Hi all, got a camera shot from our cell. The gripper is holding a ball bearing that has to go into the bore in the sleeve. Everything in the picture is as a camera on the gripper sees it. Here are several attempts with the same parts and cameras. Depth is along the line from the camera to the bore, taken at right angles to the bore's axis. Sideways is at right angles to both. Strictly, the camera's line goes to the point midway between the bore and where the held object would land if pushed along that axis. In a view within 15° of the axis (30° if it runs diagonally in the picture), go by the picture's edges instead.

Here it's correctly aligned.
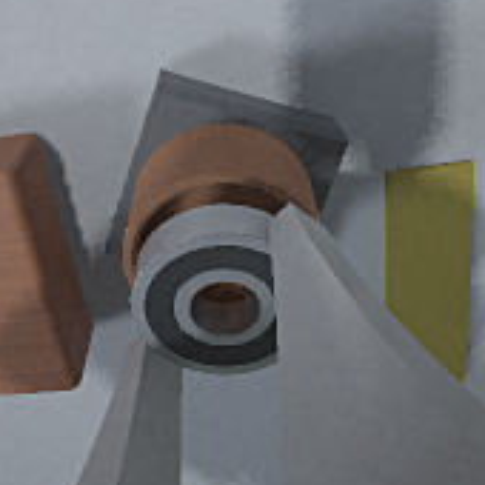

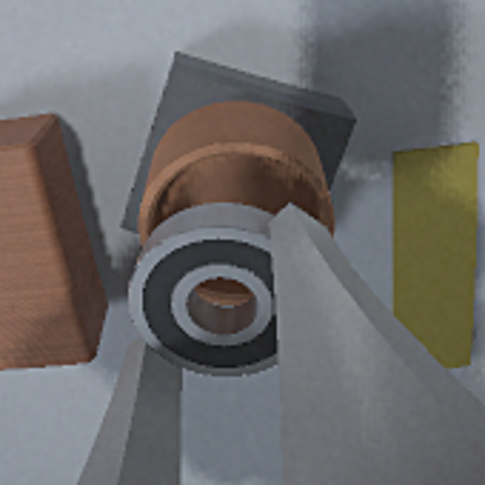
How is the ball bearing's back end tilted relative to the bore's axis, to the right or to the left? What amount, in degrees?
Left, 3.0°
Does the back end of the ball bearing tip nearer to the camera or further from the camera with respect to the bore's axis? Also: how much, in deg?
Nearer, 4.0°
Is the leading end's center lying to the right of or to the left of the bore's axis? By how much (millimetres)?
Left, 2 mm
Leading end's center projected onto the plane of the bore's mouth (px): [225, 244]
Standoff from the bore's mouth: 13 mm

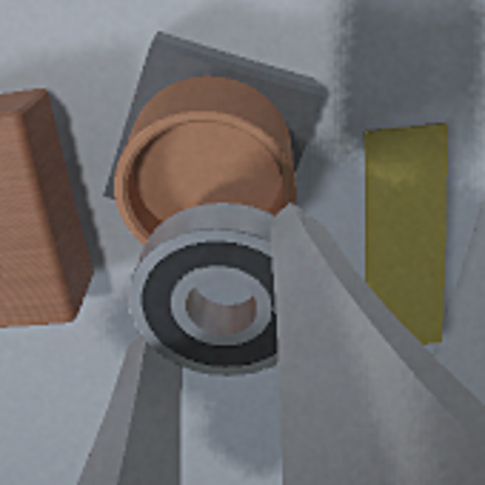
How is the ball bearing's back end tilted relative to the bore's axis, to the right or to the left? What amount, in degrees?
Left, 3.4°
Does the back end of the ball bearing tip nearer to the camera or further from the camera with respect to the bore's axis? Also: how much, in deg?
Nearer, 1.4°
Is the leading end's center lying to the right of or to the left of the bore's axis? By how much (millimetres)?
Right, 6 mm
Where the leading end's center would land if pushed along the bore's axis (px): [230, 215]
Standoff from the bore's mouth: 26 mm

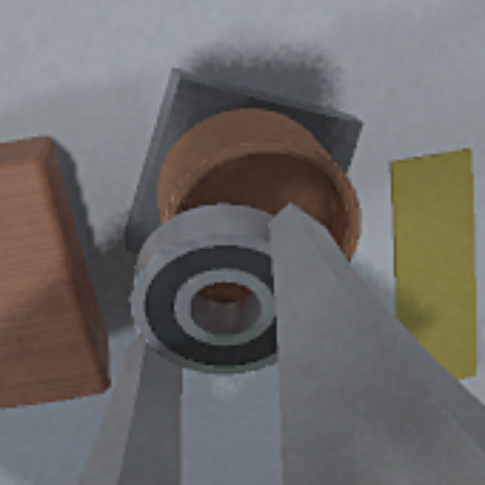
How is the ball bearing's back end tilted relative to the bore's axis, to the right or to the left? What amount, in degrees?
Left, 8.0°
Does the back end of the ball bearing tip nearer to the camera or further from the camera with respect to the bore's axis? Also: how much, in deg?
Further, 4.7°
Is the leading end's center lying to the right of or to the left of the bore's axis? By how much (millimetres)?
Left, 10 mm
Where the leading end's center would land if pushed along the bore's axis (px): [219, 260]
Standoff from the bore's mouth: 8 mm

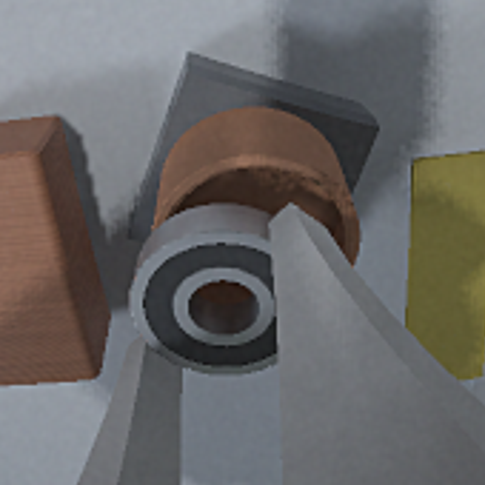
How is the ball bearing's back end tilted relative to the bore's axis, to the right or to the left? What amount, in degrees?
Left, 1.8°
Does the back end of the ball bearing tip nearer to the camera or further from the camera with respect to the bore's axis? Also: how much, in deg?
Nearer, 1.8°
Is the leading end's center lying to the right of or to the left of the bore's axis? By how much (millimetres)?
Left, 6 mm
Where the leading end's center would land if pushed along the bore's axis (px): [224, 267]
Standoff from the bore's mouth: 4 mm

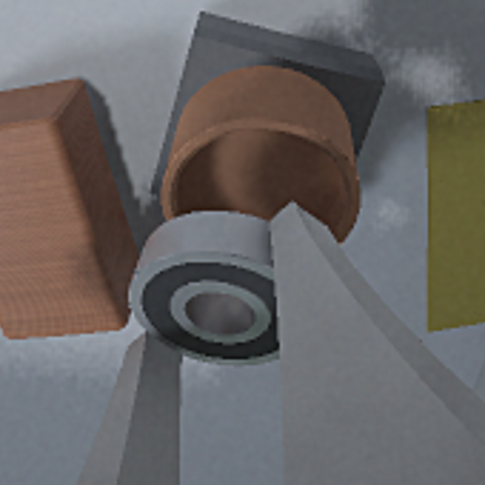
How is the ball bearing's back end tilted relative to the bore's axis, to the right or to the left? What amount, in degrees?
Left, 5.1°
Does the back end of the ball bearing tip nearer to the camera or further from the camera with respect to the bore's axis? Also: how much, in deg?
Further, 8.0°
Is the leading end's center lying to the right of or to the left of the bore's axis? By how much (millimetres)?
Left, 5 mm
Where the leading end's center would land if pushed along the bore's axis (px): [233, 230]
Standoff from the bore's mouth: 14 mm

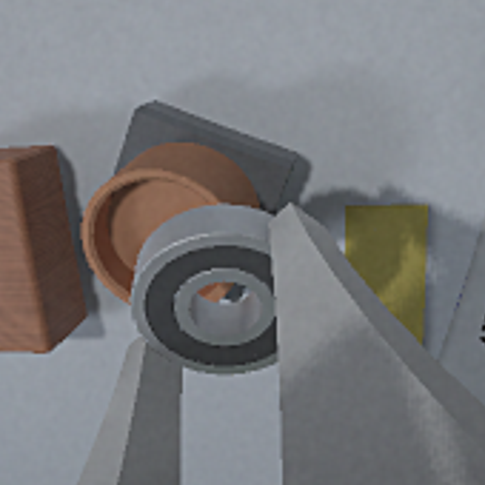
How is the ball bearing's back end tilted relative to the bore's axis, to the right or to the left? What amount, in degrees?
Right, 14.8°
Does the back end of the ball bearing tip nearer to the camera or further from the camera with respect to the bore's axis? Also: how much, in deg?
Further, 0.6°
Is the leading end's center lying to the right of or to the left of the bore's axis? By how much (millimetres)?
Right, 15 mm
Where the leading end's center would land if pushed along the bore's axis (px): [256, 216]
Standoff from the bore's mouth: 32 mm

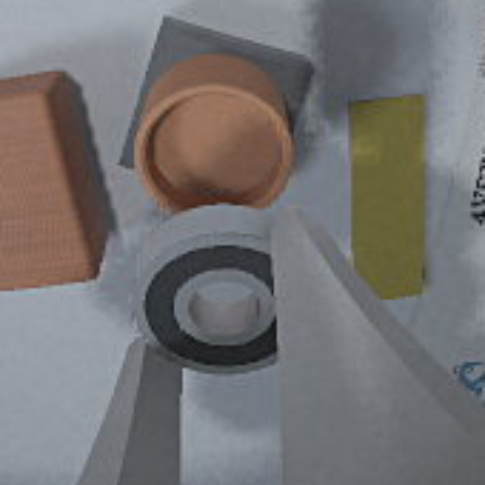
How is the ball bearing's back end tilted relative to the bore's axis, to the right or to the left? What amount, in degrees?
0.0°
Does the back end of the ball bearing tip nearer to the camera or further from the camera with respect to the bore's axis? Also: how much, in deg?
0.0°
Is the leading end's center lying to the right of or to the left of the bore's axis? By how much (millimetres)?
Right, 2 mm
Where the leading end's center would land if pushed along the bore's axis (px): [222, 165]
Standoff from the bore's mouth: 49 mm
